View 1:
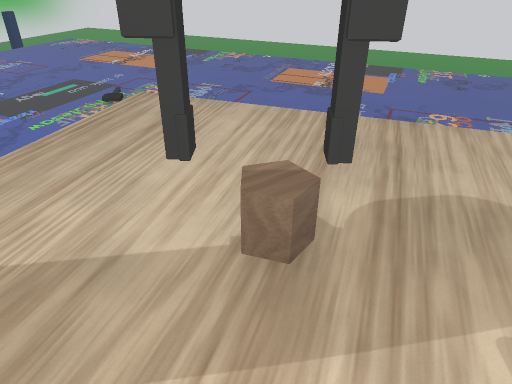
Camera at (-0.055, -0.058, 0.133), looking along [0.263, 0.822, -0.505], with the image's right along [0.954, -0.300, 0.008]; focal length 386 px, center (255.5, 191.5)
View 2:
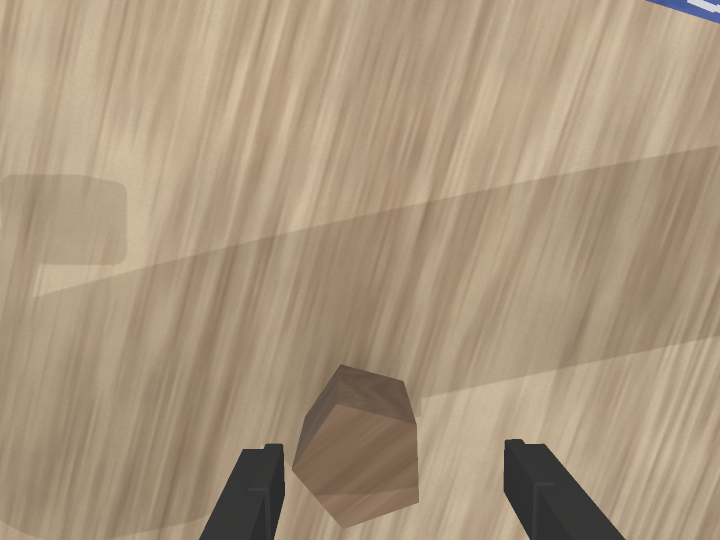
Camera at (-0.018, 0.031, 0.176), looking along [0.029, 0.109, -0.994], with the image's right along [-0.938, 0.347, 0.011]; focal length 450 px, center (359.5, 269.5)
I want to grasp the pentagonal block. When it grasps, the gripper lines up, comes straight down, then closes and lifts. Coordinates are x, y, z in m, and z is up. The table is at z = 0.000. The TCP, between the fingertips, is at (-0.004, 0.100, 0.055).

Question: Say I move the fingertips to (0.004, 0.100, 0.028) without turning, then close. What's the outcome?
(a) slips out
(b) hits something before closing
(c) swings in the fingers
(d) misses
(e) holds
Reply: e

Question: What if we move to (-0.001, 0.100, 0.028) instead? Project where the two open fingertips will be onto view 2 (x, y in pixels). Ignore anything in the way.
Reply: (290, 428) and (469, 424)

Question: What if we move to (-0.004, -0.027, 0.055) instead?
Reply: (101, 25) and (347, 22)

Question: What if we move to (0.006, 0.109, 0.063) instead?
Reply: (259, 527) and (490, 522)

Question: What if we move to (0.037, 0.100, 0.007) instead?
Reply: (206, 435) and (363, 433)
